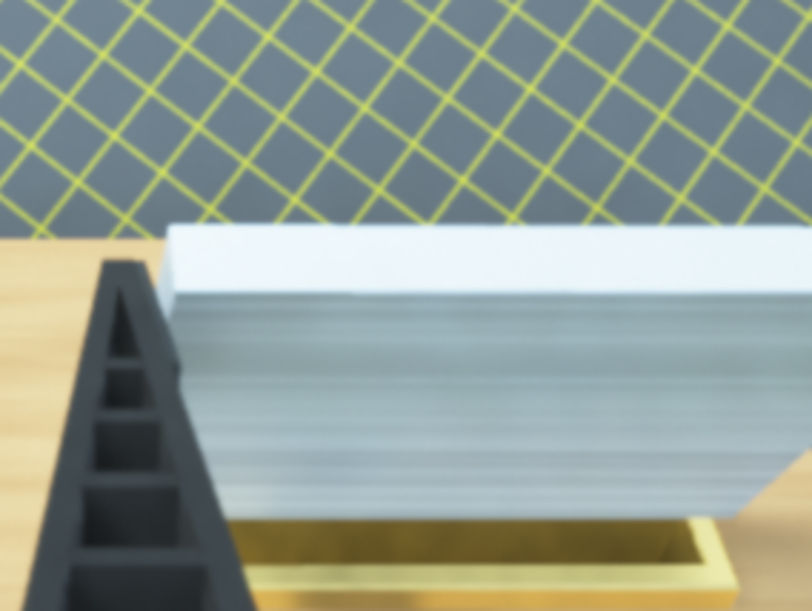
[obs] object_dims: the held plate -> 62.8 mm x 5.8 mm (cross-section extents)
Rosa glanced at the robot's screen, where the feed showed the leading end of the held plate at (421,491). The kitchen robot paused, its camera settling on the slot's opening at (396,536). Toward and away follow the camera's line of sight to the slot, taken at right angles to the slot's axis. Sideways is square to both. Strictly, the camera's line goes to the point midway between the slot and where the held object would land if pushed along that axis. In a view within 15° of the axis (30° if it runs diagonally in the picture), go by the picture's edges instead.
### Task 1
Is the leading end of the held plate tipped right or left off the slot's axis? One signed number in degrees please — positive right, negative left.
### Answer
-6.6

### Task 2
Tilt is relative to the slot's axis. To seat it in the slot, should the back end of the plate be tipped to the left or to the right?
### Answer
left

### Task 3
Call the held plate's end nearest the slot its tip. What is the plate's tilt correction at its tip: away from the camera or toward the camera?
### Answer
The tip needs 13.8° toward the camera.

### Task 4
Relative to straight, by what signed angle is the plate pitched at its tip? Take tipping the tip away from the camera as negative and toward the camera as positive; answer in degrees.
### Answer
-13.8°

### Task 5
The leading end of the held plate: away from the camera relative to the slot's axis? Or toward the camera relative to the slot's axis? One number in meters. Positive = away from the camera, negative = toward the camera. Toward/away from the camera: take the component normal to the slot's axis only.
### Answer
0.001
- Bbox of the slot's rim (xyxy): [95, 508, 705, 564]
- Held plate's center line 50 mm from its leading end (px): (569,264)
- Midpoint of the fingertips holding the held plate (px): (493,311)
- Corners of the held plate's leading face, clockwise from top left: (117,463), (716,465), (730,519), (120,517)
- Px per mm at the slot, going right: 9.8
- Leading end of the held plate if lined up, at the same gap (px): (408,492)
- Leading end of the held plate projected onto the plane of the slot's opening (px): (408,535)
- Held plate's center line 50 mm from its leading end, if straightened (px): (526,136)
